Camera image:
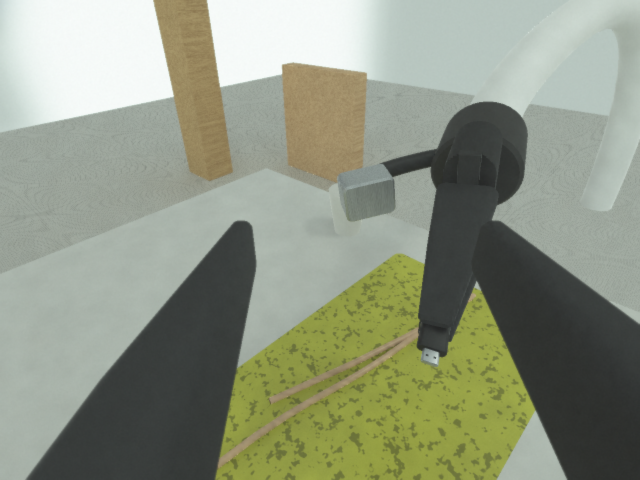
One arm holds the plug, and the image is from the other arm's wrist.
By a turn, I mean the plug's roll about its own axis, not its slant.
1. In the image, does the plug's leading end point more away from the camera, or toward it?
toward
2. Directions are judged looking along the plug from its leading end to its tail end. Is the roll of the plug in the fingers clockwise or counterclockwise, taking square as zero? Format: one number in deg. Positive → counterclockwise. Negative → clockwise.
-14
